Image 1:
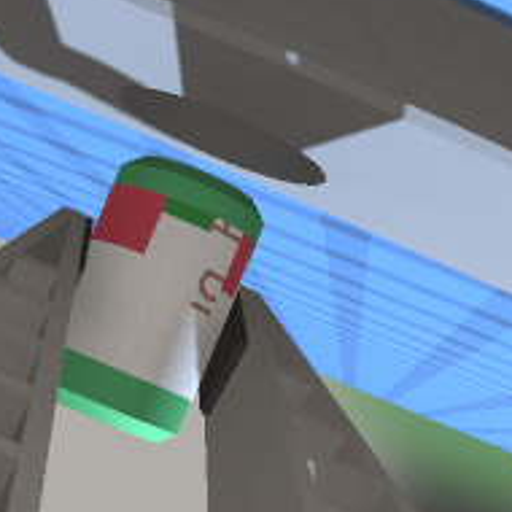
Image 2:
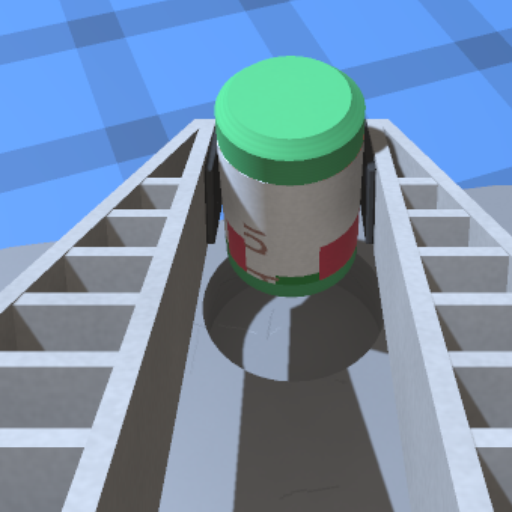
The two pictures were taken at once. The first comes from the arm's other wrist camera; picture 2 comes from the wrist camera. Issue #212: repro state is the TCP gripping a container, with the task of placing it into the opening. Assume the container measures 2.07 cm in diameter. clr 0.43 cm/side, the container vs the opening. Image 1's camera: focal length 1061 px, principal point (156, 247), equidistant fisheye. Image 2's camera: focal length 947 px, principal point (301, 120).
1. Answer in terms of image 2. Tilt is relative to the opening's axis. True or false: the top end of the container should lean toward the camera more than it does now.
False
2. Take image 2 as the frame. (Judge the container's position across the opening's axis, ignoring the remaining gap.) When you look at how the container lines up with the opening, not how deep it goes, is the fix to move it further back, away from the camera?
No
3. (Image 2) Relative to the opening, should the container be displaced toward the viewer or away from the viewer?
Toward the viewer
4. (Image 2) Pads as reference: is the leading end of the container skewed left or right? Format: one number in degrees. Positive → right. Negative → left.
0
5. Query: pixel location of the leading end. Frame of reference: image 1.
(197, 182)
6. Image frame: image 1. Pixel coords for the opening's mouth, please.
(221, 137)
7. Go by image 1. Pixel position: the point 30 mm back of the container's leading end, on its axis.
(109, 391)
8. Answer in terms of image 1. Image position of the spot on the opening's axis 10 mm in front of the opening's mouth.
(190, 208)
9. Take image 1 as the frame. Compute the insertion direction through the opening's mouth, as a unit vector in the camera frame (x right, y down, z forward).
[0.40, -0.91, 0.08]
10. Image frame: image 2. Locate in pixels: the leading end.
(292, 251)
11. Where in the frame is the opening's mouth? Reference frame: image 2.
(294, 302)
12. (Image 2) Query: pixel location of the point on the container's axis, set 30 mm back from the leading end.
(290, 115)
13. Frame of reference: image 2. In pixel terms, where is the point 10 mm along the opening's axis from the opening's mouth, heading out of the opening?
(294, 261)
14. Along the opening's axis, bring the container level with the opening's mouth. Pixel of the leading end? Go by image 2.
(292, 274)
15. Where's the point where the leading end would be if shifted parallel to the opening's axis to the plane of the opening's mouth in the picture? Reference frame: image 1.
(214, 144)
